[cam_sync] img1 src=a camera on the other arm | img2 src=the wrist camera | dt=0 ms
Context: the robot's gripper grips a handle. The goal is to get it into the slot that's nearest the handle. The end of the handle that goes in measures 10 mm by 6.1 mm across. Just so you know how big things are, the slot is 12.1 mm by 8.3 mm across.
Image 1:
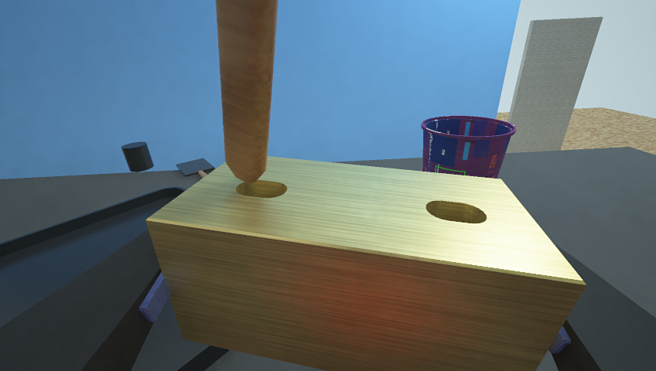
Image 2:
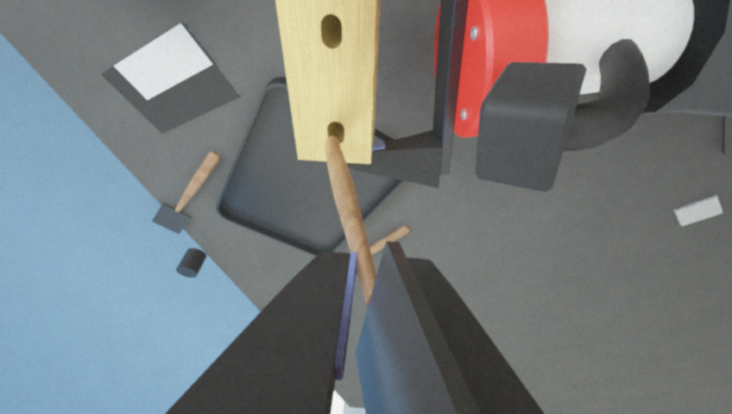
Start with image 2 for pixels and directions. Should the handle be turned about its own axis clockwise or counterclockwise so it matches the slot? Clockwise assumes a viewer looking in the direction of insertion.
Counterclockwise

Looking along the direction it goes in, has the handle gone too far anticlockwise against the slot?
No

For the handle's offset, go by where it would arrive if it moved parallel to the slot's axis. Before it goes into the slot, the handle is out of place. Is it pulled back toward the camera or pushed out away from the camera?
Pushed out

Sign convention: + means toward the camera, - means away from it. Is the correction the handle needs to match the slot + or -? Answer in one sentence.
The correction is +.

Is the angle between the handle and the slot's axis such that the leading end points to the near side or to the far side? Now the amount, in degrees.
17° to the far side

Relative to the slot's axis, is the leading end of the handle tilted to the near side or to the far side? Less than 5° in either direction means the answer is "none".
Far side

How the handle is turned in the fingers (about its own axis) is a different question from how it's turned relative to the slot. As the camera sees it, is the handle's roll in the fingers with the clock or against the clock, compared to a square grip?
with the clock

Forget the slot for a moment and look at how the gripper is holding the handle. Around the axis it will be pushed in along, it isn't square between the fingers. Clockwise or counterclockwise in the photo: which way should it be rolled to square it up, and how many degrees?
counterclockwise, 9 degrees
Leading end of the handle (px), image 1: (246, 175)
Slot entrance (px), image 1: (261, 188)
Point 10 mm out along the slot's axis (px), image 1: (258, 148)
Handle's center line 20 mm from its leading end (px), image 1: (246, 101)
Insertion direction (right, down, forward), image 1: [-0.03, 0.89, 0.45]
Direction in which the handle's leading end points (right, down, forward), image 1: [-0.20, 0.71, 0.68]
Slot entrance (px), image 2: (336, 133)
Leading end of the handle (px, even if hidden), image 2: (330, 143)
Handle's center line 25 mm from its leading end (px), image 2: (335, 162)
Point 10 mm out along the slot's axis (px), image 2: (332, 144)
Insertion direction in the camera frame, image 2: [0.07, -0.67, 0.74]
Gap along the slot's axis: 1.5 mm
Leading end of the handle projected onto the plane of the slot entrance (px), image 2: (331, 142)
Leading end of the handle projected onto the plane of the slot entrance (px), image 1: (246, 181)

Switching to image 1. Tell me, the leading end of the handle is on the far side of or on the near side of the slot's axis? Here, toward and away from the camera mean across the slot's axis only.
Far side

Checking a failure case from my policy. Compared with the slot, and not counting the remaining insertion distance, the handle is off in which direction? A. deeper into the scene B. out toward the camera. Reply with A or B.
A

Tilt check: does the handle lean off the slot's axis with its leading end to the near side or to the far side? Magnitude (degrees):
19° to the far side

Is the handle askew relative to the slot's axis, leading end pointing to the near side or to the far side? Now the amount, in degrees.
19° to the far side

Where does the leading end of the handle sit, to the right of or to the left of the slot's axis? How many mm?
3.3 mm left

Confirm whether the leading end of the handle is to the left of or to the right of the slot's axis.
Left
